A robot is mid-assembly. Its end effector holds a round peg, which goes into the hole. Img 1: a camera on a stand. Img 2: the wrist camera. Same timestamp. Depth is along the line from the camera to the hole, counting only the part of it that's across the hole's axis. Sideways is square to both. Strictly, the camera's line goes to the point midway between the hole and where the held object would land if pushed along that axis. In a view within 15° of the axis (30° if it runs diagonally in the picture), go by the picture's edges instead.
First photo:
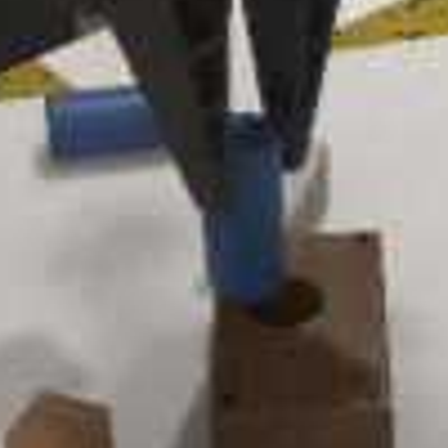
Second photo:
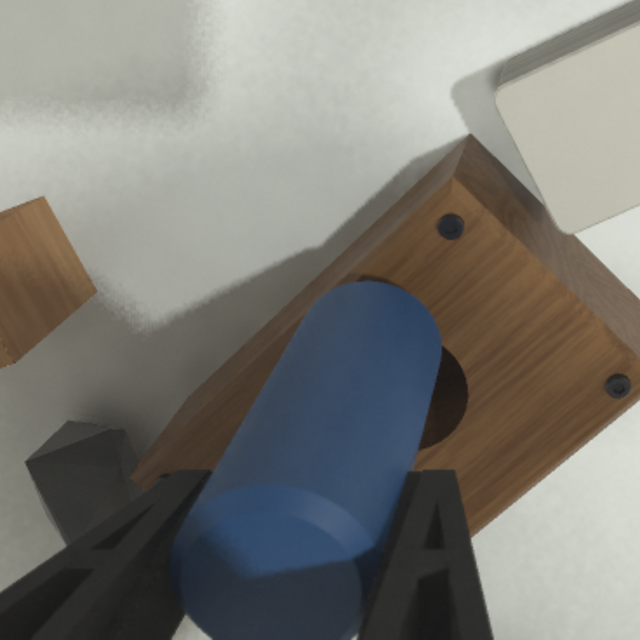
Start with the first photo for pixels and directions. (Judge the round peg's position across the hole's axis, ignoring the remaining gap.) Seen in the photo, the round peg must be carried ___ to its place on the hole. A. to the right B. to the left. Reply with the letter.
A

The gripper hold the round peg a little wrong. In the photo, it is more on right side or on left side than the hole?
Left side

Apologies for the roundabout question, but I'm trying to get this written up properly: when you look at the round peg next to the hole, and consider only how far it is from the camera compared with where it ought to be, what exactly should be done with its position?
Move it closer to the camera
